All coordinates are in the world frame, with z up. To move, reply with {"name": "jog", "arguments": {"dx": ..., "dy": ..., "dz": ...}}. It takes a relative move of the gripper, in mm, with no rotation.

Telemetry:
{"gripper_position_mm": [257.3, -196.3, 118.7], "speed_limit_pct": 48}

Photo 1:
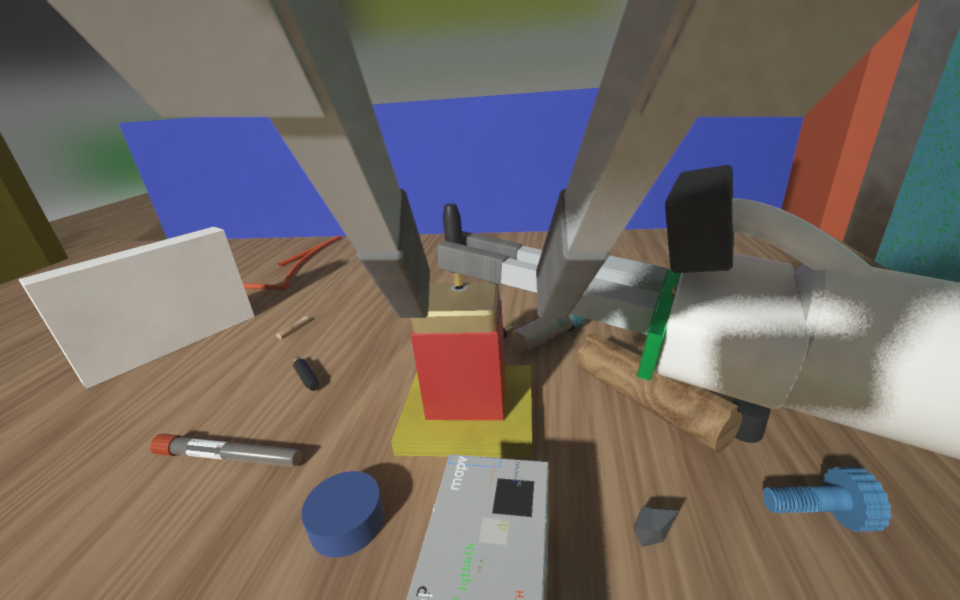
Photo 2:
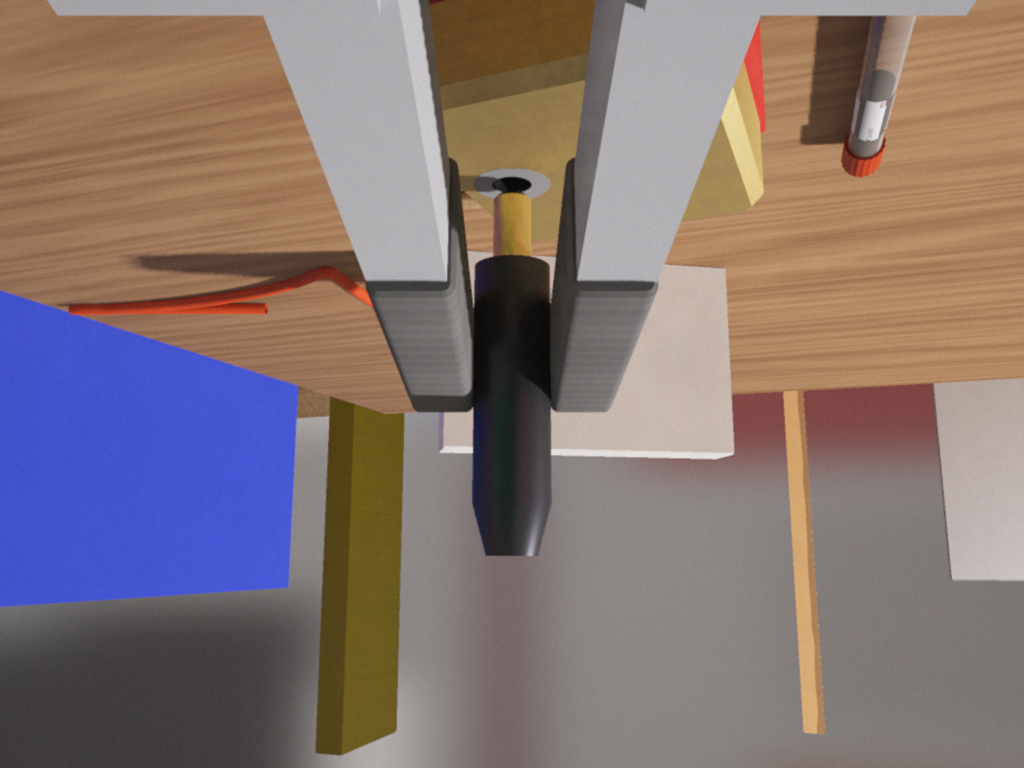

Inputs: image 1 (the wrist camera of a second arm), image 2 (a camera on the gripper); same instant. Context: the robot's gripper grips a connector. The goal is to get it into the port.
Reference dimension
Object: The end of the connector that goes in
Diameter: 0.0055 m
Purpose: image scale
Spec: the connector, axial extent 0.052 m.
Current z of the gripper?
118.7 mm
